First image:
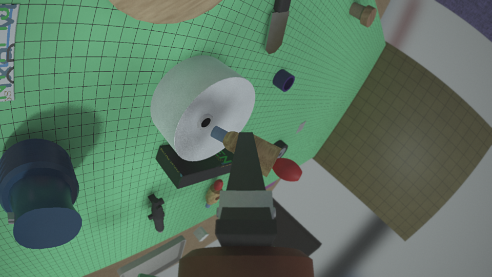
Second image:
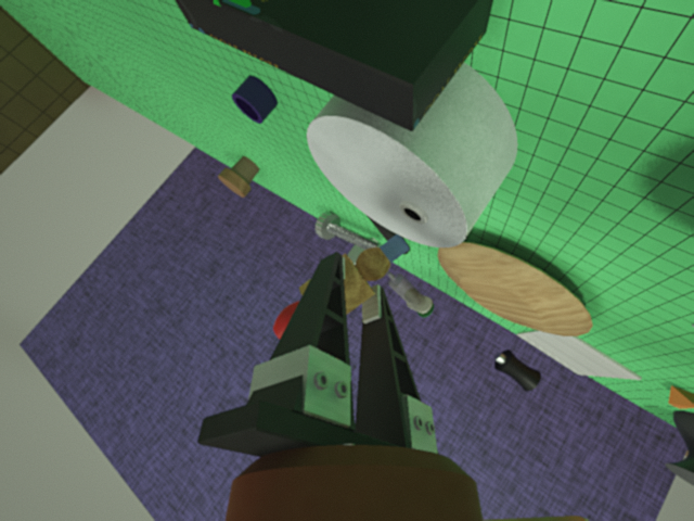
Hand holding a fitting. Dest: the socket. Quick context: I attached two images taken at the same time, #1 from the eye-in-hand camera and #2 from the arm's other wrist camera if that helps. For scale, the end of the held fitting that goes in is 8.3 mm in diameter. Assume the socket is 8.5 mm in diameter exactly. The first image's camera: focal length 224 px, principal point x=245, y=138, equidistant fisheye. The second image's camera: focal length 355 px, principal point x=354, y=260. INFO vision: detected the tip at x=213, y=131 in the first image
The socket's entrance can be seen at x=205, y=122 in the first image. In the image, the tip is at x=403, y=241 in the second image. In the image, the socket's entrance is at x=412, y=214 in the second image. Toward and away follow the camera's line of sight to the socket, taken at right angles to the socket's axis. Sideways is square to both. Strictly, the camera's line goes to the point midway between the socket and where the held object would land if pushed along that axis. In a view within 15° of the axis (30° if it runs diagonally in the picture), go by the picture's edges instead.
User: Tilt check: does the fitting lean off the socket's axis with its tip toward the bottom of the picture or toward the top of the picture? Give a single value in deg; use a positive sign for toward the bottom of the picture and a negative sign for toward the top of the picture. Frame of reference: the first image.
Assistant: 16

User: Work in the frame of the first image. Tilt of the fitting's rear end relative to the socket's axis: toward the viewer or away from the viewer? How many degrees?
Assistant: away, 15°

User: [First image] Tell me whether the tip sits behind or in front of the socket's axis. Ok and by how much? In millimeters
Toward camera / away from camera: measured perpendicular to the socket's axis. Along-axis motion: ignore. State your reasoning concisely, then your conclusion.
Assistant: The first image: tip at x=213, y=131, socket at x=205, y=122
The second image: tip at x=403, y=241, socket at x=412, y=214
Let g be the gap along the axis, d the offset away from the first image's camera, and s the offset downward in the first image
s ≈ 0.3 mm
In the first image it looks 7.6 mm out along the axis: 0.82 g + 0.57 d = 7.6
In the second image it looks 3.4 mm across the axis (right is positive): -0.95 d + 0.3 s = 3.4
Solving: g = 11.7 mm, d = -3.5 mm
Answer: in front, 3.5 mm
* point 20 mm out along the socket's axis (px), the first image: x=223, y=140
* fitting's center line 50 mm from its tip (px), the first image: x=280, y=166
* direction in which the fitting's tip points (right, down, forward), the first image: [-0.88, -0.46, 0.14]
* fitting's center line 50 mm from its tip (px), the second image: x=306, y=312
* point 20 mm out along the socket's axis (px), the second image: x=385, y=252
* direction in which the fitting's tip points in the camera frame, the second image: [0.81, -0.59, -0.03]
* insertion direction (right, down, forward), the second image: [0.57, -0.80, 0.19]
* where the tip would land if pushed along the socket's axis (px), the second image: x=418, y=219
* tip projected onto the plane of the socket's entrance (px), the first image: x=203, y=121

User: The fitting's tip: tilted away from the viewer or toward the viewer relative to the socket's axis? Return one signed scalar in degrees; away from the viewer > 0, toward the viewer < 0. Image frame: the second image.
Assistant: -11

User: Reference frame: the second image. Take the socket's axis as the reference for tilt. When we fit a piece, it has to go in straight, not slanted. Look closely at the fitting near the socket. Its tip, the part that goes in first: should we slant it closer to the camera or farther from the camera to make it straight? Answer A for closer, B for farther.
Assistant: B
